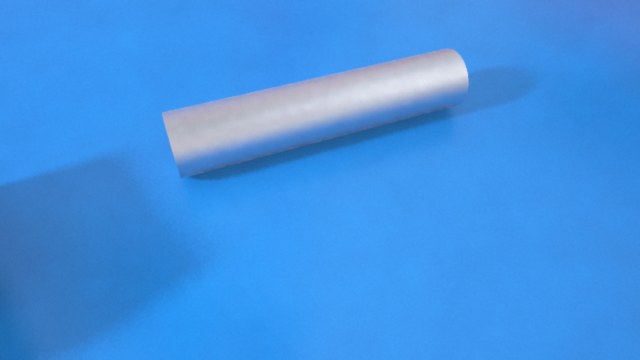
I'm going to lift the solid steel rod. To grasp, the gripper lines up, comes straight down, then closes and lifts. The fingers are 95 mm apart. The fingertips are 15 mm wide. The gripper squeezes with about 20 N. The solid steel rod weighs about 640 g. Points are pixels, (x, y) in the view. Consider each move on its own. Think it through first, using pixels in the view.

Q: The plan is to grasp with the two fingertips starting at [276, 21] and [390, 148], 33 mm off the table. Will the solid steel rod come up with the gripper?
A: Way in: clear.
Between the pads: nothing. They close 5 mm short of it.
Answer: No

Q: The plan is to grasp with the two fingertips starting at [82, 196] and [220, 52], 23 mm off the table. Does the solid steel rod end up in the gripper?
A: Way in: clear.
The fingers overlap it by 4 mm from their tips.
They meet a corner or a slope.
That's too steep for friction to hold.
Answer: No.
